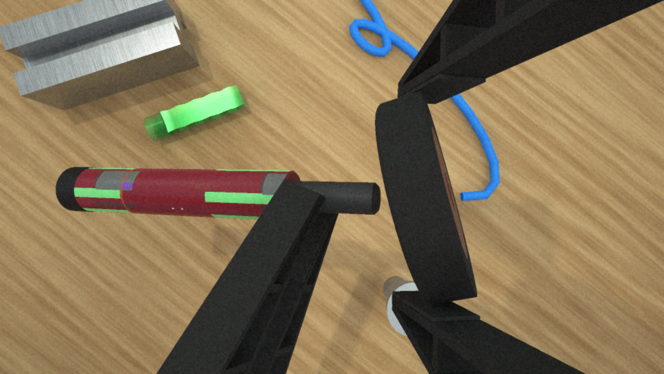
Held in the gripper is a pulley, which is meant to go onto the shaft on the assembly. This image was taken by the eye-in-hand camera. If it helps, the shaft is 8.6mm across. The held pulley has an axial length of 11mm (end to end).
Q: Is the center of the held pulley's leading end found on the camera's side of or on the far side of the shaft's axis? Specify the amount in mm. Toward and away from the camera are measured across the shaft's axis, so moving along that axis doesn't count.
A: 2 mm to the camera's side

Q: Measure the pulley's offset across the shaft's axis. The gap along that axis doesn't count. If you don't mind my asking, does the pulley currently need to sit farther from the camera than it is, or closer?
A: farther

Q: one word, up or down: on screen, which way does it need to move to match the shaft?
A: up

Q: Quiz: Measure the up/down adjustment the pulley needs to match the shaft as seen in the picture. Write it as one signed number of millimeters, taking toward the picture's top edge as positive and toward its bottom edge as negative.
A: +1 mm

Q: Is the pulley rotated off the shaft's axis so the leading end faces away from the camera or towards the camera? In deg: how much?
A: 1° away

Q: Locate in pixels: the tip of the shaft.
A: [378, 198]

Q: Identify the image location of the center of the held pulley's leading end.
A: [406, 202]

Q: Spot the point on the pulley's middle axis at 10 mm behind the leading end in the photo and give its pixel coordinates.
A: [445, 192]

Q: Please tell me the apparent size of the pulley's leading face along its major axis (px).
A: 207

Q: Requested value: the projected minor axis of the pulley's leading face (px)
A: 30

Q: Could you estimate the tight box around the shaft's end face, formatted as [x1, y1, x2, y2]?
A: [376, 186, 380, 211]

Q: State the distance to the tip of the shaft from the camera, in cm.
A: 11.1 cm

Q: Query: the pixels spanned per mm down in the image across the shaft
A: 3.8

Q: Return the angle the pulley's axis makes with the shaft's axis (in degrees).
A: 16
